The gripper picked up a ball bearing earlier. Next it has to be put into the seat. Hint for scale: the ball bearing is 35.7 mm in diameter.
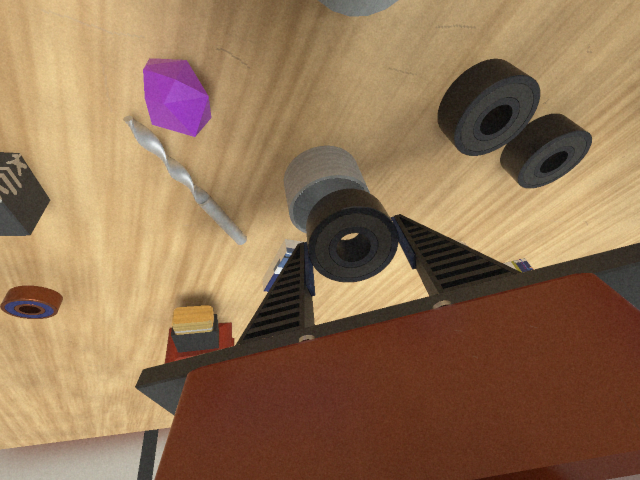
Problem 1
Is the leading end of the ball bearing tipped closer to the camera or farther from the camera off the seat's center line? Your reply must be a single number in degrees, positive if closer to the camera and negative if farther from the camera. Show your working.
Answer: If it were straight, the ball bearing would be seen about 51° from end-on
It's seen about 31° from end-on
Its tail end leans 51 - 31 = 20° closer to the camera, so its leading end points farther from the camera
Answer: -20
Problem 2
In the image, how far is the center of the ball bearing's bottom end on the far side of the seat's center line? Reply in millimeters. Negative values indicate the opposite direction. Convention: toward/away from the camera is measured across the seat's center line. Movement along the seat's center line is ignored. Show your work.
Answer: Leading end at (346, 226), seat at (330, 208)
Gap along the axis ≈ 14.5 mm
Pushed straight in, it lands at (339, 203)
Its miss has a component of 2.0 px closer to the camera
Scale that way ≈ 1.46 px/mm
Offset = 2.0 / 1.46 = 1.4 mm
Answer: -1.4
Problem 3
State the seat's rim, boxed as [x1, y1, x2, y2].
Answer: [293, 178, 367, 233]
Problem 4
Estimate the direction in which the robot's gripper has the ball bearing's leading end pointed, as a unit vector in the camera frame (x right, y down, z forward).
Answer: [-0.08, -0.53, 0.84]
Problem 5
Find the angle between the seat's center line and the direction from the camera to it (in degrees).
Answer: 47°
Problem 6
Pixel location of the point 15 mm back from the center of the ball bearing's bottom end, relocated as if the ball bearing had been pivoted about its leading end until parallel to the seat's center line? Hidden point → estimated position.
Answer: (355, 253)
